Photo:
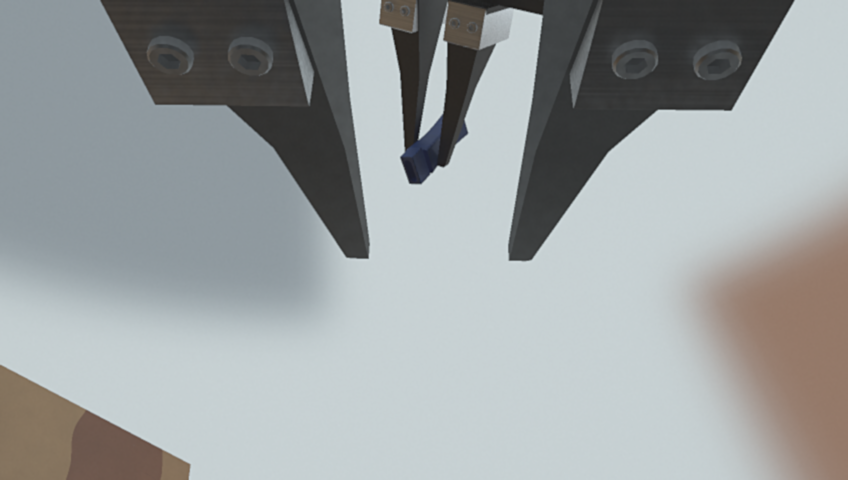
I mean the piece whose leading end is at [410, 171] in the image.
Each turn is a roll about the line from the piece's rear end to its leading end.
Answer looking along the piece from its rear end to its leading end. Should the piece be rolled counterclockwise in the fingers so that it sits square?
Yes
